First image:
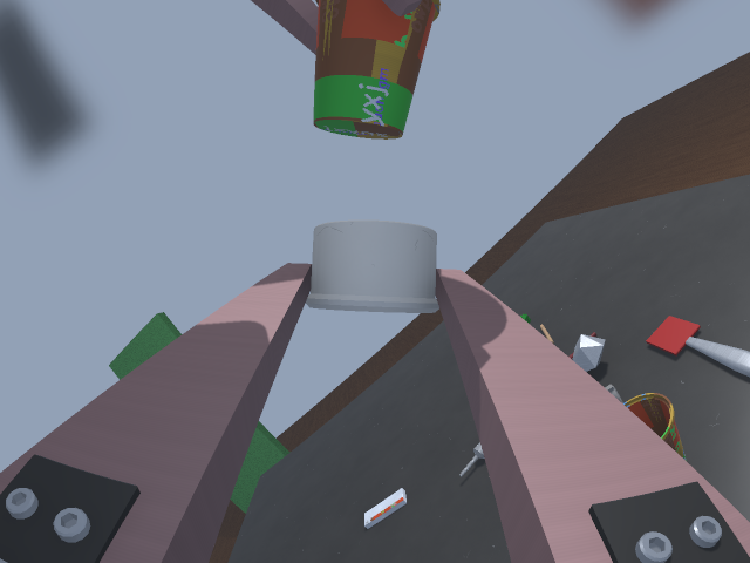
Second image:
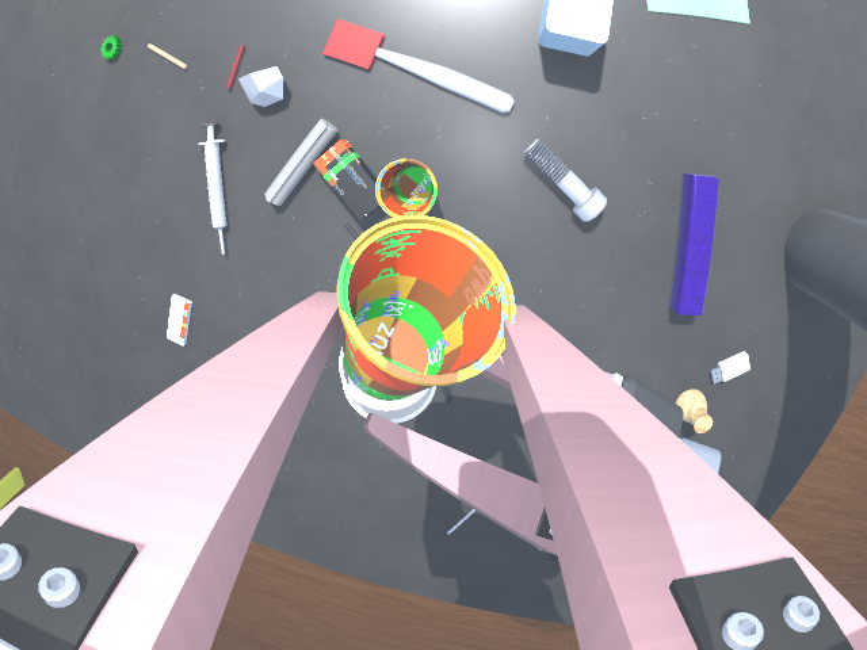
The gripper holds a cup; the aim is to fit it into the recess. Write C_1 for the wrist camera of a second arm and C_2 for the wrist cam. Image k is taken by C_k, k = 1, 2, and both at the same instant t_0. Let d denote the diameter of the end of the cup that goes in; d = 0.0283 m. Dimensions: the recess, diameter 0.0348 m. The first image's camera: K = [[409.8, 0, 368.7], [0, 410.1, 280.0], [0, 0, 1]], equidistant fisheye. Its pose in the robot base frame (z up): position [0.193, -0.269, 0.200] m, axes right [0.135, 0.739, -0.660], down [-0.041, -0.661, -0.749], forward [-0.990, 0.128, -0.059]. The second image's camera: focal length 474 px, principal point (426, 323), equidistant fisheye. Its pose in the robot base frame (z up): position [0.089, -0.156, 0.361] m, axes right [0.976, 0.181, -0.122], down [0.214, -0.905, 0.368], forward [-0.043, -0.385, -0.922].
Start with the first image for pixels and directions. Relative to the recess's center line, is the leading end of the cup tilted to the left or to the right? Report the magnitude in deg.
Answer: left, 5°
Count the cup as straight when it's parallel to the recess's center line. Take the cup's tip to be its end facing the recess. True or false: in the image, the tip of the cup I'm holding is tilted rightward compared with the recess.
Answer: False
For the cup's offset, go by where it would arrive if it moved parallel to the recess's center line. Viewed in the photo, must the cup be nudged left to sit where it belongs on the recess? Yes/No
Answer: No
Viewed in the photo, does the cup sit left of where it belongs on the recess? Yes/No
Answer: Yes
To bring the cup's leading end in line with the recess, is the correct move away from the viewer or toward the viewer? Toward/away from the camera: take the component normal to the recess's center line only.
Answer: away
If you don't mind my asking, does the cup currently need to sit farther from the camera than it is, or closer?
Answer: farther
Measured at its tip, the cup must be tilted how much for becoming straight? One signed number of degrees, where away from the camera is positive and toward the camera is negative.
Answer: -13°
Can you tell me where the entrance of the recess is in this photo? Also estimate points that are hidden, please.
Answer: (375, 231)
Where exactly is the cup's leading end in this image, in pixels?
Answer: (357, 129)
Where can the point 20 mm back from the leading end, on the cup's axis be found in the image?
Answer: (366, 71)
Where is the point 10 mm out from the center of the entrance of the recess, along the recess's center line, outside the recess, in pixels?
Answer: (376, 200)
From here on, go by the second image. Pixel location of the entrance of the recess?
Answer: (387, 362)
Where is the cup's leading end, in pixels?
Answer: (387, 356)
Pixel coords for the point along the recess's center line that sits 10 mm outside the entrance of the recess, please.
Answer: (386, 354)
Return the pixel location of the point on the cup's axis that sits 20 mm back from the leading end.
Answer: (402, 334)
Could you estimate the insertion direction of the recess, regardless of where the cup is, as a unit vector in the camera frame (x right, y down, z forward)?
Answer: [-0.04, 0.36, 0.93]
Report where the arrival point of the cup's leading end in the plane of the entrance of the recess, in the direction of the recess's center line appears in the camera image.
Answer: (391, 381)
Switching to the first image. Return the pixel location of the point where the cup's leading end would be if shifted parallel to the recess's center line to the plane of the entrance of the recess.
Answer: (353, 228)
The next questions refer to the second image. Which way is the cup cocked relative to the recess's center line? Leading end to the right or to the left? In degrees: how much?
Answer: left, 14°
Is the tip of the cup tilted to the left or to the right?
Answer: The tip is tilted to the left.
